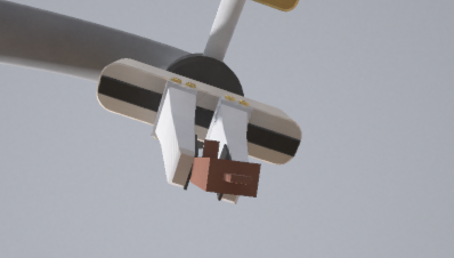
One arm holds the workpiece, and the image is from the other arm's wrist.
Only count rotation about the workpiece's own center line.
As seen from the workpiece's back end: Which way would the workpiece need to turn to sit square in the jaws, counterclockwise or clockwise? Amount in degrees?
10 deg counterclockwise
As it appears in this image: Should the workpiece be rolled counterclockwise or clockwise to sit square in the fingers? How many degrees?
10 deg clockwise
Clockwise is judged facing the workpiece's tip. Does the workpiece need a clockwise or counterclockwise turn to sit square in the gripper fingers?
clockwise
